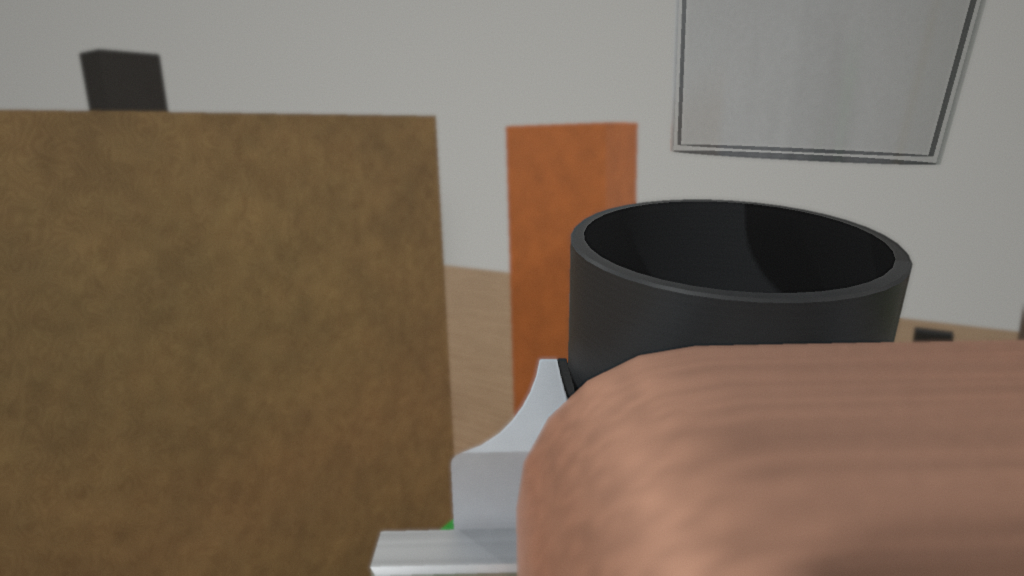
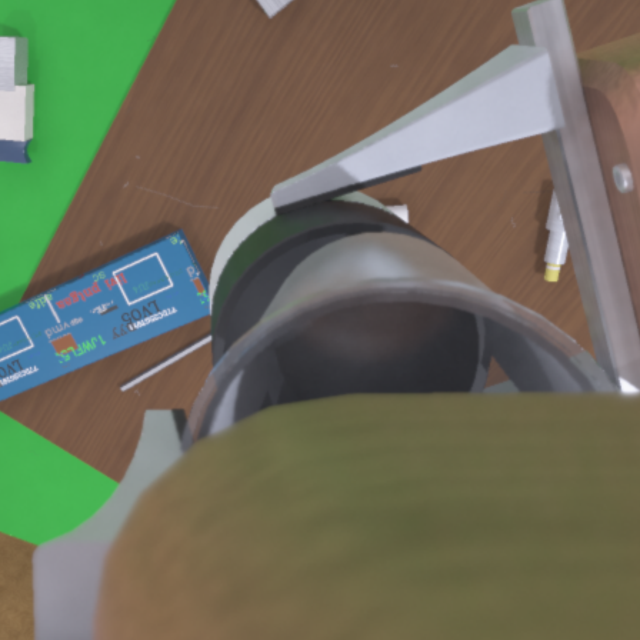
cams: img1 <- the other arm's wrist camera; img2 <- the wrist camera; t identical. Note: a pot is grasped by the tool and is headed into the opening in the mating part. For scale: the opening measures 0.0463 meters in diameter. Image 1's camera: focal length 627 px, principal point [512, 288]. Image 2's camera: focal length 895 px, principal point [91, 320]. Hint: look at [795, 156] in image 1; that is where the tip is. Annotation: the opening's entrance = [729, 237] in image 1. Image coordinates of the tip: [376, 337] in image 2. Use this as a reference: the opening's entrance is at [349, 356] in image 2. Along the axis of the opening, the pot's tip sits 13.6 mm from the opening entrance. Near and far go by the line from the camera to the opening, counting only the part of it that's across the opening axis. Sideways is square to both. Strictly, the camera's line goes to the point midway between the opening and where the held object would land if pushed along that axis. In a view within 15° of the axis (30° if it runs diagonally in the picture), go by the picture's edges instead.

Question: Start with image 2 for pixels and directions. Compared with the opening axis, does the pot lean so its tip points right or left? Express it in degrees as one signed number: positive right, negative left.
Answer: 7

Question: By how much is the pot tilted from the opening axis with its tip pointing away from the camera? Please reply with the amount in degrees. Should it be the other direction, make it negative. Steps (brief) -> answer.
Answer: Tip at [376, 337]
20 mm back along its center line: [380, 373]
If it were straight, that would be at [401, 375]
The difference has a component of 10.5 px closer to the camera
At about 6.41 px/mm, that's 10.5 / 6.41 = 1.6 mm
Its back end leans asin(1.6 / 20) = 5° that way, so its tip points farther from the camera
Answer: 5

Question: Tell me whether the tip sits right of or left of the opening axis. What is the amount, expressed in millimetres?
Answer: right, 5.6 mm

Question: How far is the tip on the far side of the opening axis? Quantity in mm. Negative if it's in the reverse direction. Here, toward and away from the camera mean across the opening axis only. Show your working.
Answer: Image 2: tip at [376, 337], opening at [349, 356]
Image 1: tip at [795, 156], opening at [729, 237]
Let g be the gap along the axis, d the offset away from image 2's camera, and s the offset to the right in image 2
s ≈ 5.6 mm
In image 2 it looks -0.9 mm out along the axis: 0.34 g + 0.94 d - 0.04 s = -0.9
In image 1 it looks 12.5 mm out along the axis: 0.96 g - 0.16 d - 0.24 s = 12.5
Solving: g = 13.5 mm, d = -5.6 mm
Answer: -5.6
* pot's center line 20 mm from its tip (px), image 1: [816, 8]
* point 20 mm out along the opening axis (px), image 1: [744, 108]
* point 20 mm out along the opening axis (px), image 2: [368, 392]
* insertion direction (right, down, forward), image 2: [0.12, -0.27, 0.96]
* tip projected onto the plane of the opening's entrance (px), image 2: [362, 316]
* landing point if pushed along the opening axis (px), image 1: [781, 245]

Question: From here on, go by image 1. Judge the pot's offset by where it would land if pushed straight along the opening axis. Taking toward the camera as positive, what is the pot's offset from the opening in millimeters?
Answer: 1.4 mm

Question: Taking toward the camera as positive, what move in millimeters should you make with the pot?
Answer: -1.4 mm
